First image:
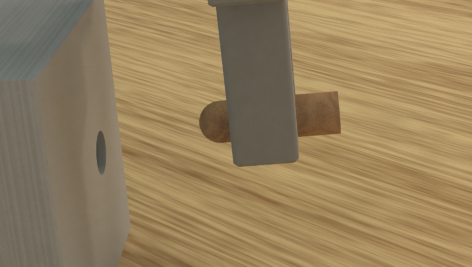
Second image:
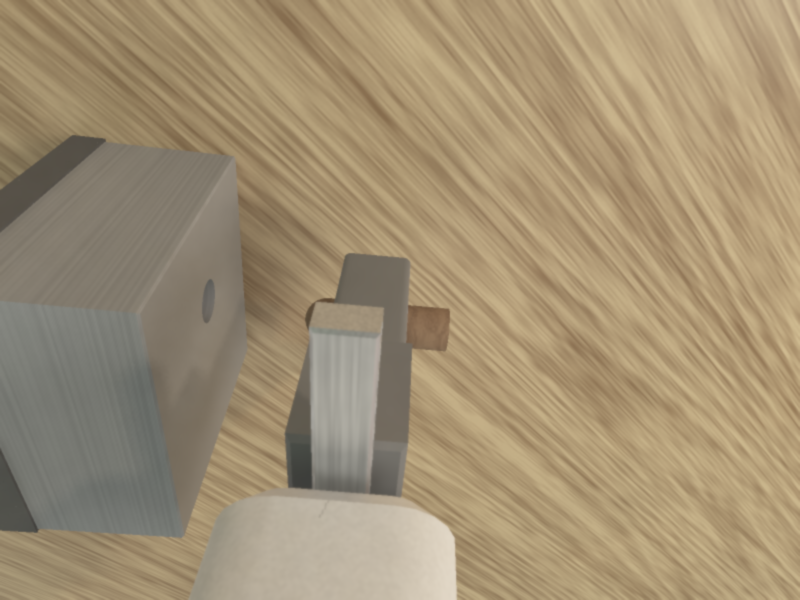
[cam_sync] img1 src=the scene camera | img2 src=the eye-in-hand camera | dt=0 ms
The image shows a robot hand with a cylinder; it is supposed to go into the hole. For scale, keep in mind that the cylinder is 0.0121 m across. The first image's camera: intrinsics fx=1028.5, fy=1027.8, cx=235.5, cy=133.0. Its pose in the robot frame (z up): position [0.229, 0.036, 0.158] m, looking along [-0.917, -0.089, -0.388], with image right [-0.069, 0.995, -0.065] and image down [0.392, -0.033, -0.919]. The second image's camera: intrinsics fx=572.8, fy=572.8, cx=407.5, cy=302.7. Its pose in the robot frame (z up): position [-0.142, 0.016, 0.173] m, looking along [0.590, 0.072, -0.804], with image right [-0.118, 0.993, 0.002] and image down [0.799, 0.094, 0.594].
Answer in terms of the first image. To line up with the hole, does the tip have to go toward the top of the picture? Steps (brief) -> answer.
Tip at (199, 123), hole at (101, 152)
Gap along the axis ≈ 28.8 mm
Pushed straight in, it lands at (100, 126)
Its miss has a component of 25.9 px toward the top of the picture
Scale that way ≈ 3.48 px/mm
Offset = 25.9 / 3.48 = 7.4 mm
Answer: No

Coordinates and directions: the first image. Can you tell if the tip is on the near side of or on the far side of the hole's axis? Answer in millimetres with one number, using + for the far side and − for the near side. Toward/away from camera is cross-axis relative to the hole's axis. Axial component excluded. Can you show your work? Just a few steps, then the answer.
The first image: tip at (199, 123), hole at (101, 152)
The second image: tip at (305, 317), hole at (208, 301)
Let g be the gap along the axis, d the offset away from the first image's camera, and s the offset downward in the first image
s ≈ -7.4 mm
In the first image it looks 28.0 mm out along the axis: 0.98 g + 0.22 d = 28.0
In the second image it looks 2.1 mm across the axis (down is positive): -0.97 d - 0.26 s = 2.1
Solving: g = 28.6 mm, d = -0.2 mm
Answer: -0.2

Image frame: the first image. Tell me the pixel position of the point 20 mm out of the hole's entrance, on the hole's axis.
(170, 150)

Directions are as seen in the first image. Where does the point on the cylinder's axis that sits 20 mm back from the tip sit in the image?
(269, 117)

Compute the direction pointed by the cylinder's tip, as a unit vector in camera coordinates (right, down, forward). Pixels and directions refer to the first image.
[-0.99, 0.08, 0.07]

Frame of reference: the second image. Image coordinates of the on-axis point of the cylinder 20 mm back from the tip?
(377, 323)

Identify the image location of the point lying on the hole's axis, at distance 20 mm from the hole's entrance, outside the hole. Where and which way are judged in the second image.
(278, 307)

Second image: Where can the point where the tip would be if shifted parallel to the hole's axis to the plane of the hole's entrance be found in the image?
(200, 307)

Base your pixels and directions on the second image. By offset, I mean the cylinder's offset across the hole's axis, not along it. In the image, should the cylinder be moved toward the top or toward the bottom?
Top

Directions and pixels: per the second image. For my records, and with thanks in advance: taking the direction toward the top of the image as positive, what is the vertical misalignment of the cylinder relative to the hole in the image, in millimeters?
-2.1 mm
